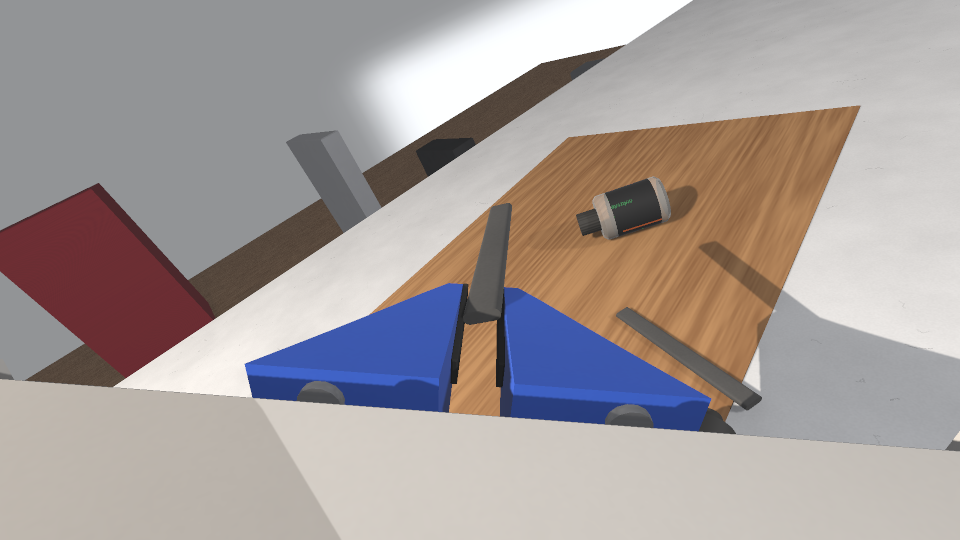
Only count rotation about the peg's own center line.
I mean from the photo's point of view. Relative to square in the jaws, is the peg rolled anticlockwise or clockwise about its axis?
Anticlockwise
